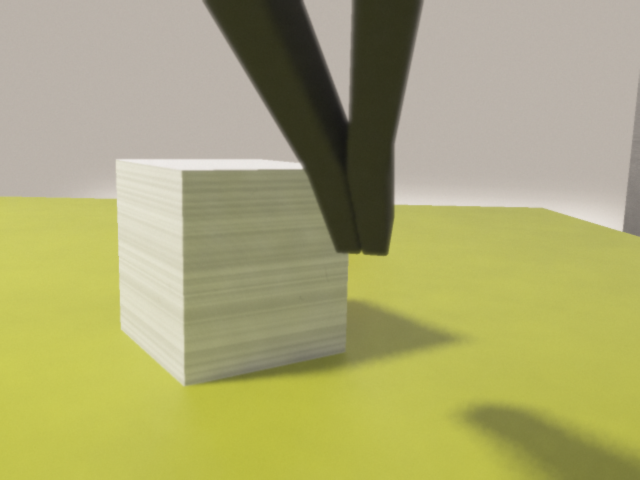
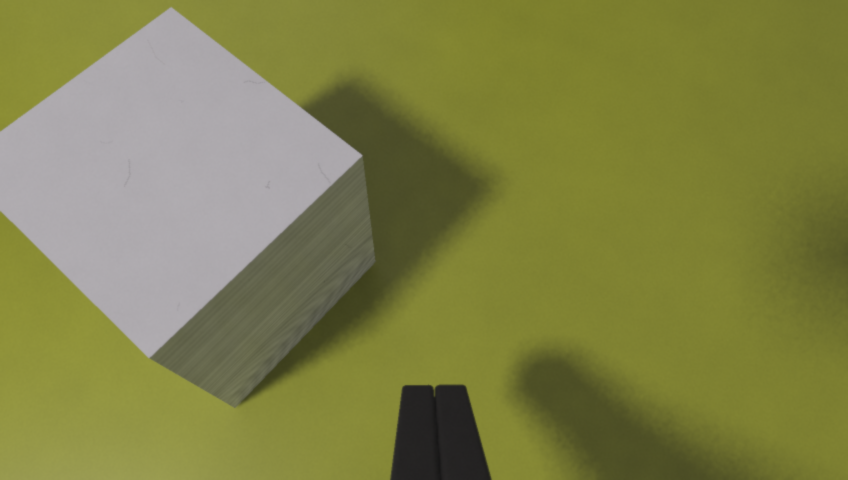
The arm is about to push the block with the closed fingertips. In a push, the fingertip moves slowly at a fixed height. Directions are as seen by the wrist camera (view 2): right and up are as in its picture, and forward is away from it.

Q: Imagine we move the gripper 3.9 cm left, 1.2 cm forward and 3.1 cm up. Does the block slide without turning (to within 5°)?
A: Yes.
